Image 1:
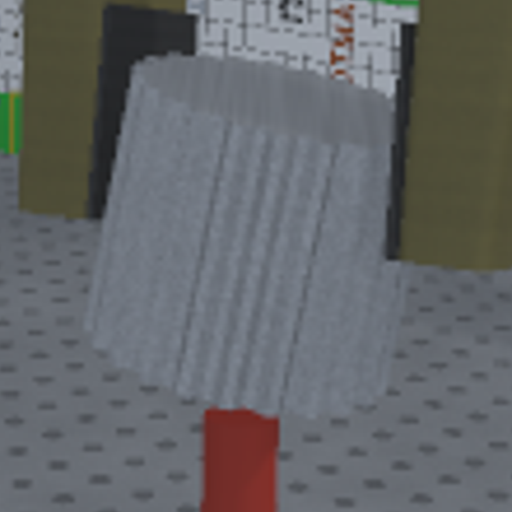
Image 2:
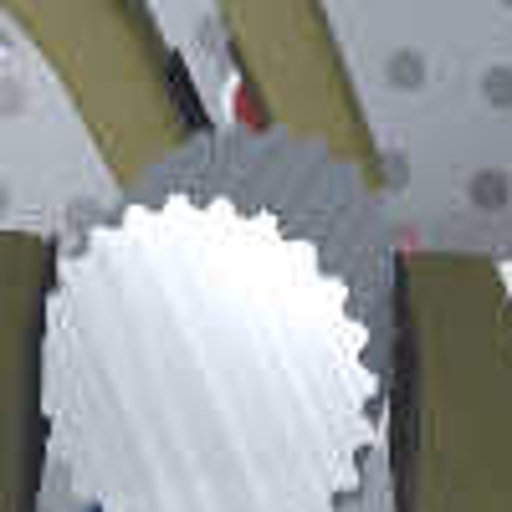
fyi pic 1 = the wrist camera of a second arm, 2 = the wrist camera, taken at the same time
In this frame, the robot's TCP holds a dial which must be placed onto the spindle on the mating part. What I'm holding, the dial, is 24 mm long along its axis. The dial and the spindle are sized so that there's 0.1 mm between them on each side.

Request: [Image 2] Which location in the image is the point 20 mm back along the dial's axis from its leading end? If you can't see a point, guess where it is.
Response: [210, 363]

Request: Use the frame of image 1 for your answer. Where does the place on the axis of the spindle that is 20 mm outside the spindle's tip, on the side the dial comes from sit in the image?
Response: [247, 197]

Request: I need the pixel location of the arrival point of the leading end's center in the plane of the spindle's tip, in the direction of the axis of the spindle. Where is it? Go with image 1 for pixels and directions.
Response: [233, 422]

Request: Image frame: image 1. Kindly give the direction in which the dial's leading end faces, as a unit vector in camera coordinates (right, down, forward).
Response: [-0.20, 0.97, 0.13]

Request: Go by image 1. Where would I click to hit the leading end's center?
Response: [235, 349]

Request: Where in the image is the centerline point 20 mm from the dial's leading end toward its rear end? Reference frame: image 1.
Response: [279, 137]

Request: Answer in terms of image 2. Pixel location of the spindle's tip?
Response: [264, 283]

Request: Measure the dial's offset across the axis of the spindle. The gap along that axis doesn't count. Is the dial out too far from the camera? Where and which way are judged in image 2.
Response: No

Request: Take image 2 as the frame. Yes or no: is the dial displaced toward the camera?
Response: Yes

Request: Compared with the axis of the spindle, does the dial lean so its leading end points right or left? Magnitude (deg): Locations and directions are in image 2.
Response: Right, 12°

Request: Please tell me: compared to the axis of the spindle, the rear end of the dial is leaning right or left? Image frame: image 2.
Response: Left

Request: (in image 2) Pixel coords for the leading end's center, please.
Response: [259, 281]

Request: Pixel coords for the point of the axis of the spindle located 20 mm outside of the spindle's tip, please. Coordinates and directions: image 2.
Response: [265, 372]

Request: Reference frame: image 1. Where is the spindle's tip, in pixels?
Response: [241, 415]

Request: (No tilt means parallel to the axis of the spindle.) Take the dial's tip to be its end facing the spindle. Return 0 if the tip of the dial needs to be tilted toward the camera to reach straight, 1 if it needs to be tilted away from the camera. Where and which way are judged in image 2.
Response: 0

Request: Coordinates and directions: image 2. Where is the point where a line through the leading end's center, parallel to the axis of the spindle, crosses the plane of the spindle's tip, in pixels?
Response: [259, 255]
